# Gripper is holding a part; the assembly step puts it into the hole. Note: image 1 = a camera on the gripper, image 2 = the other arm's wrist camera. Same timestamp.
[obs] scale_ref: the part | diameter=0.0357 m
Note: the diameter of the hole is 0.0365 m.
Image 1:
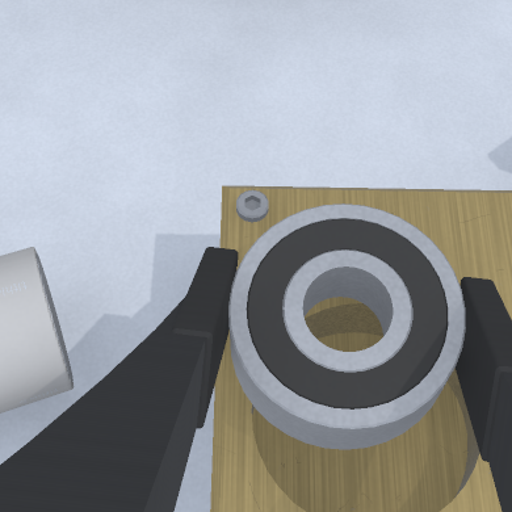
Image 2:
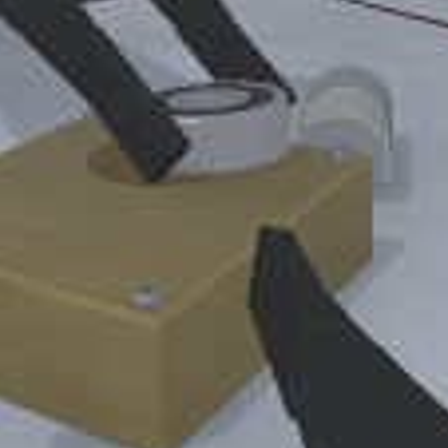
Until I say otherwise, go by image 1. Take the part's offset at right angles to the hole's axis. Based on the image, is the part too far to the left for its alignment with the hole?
Yes
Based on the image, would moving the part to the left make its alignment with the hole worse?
Yes
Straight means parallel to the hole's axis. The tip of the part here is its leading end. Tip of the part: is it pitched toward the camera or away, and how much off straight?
Away, 3.4°
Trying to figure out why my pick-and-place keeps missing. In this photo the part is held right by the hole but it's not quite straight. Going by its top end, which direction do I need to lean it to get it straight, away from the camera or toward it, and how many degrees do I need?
Away from the camera, 3.4°
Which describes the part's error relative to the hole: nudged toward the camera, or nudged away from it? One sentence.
It's nudged away from the camera.
